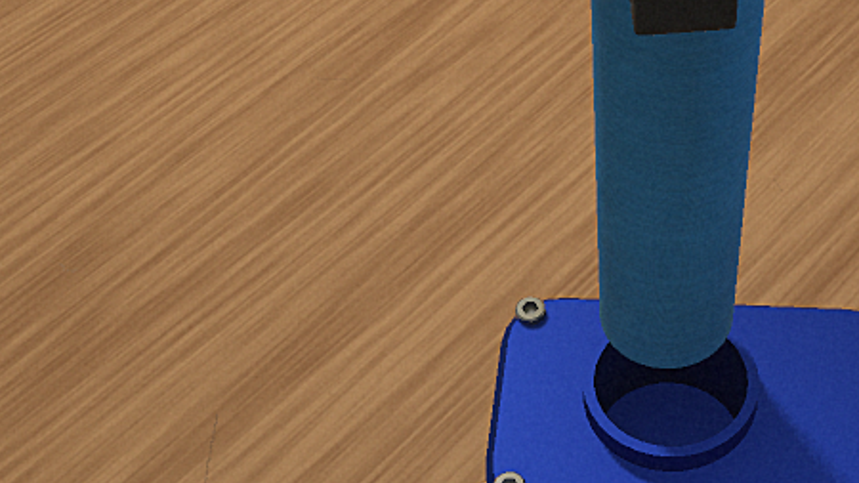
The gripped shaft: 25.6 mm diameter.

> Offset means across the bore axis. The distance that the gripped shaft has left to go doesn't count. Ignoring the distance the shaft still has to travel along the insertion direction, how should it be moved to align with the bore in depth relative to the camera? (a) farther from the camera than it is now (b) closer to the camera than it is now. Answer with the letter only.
b

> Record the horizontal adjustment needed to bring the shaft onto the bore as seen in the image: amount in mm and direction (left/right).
1 mm right

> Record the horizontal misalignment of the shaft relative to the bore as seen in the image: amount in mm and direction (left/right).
1 mm left
